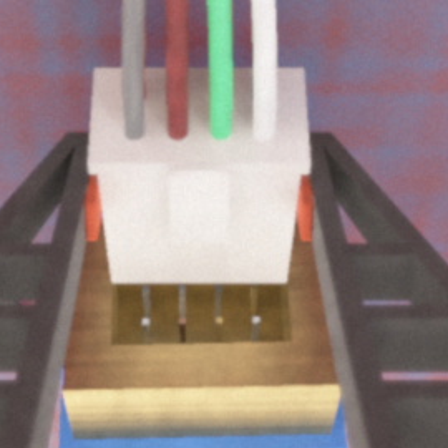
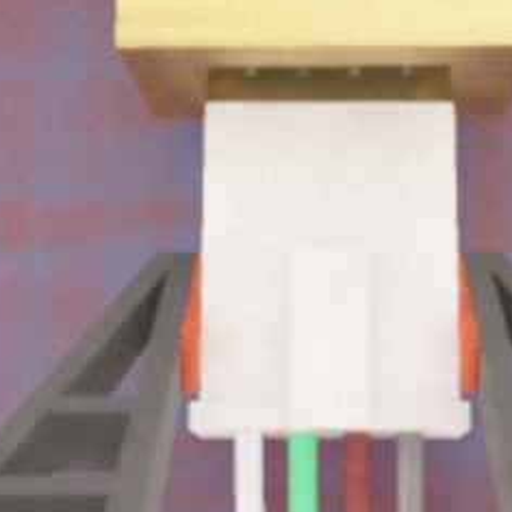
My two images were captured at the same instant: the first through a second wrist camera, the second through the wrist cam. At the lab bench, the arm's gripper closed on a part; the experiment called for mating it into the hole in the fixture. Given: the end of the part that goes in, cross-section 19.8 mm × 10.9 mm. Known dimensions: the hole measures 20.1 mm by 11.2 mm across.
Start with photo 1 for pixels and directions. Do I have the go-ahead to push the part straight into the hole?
No. Shift the part 6.7 mm closer to the camera. Then slide it straight in.

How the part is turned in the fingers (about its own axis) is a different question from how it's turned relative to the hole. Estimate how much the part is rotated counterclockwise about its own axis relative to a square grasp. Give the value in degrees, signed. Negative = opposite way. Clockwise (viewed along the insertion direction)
0
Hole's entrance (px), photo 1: x=200, y=297
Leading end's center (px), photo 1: x=199, y=241
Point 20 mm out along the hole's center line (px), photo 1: x=200, y=206
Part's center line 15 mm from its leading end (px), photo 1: x=199, y=173
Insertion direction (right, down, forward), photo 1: [0.00, 0.61, 0.79]
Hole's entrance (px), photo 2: x=327, y=85
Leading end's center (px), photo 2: x=329, y=118
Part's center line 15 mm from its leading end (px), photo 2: x=329, y=296
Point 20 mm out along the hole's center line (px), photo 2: x=327, y=336
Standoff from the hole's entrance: 1.0 mm
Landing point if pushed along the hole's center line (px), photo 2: x=329, y=106
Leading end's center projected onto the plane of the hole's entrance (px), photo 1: x=199, y=245

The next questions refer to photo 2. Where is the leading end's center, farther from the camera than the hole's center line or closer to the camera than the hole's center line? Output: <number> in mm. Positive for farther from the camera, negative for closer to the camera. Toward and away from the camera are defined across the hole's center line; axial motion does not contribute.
6.7

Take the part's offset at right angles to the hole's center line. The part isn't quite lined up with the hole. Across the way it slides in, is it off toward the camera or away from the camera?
away
